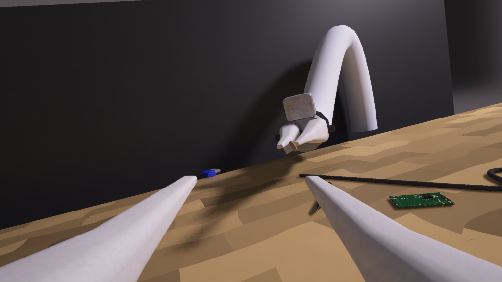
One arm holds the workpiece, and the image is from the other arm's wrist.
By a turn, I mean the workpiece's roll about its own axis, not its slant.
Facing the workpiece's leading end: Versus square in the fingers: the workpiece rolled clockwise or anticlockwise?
Anticlockwise
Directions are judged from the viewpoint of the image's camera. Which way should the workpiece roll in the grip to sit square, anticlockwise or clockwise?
Clockwise
